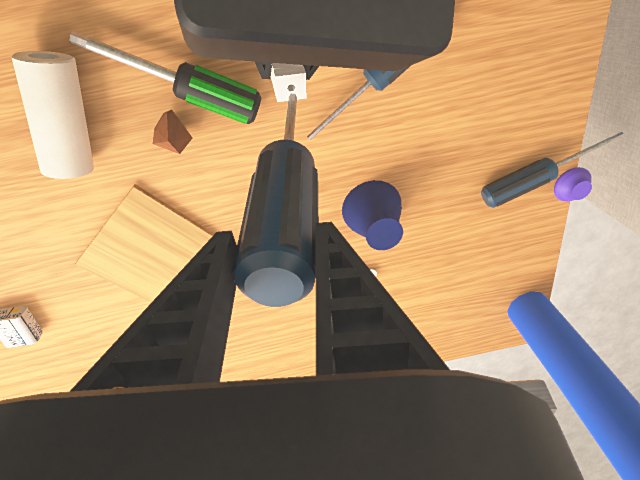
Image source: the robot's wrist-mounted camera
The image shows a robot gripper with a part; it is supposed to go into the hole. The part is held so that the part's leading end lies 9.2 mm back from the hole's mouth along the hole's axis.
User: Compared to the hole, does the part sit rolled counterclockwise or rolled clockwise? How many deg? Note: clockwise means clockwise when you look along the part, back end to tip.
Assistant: Unclear from this view: somewhere between 26 deg clockwise and 7 deg counterclockwise. I'd look again from closer, or from another side.
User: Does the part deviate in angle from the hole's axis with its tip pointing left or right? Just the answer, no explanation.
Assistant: right
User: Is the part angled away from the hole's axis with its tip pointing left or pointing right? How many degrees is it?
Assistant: right, 9 deg
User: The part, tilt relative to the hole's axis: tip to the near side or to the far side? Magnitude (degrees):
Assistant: far side, 17 deg
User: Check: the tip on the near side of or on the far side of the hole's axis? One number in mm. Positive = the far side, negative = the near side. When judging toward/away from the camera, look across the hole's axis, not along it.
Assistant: -1.7
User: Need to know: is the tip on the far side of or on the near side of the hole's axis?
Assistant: near side
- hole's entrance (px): x=291, y=87
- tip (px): x=292, y=96
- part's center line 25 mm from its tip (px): x=290, y=119
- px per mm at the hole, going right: 2.0
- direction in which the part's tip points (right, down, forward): [-0.01, -0.66, 0.75]
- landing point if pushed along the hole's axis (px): x=289, y=85
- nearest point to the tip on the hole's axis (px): x=294, y=99
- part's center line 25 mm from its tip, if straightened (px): x=302, y=130
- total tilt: 19 deg
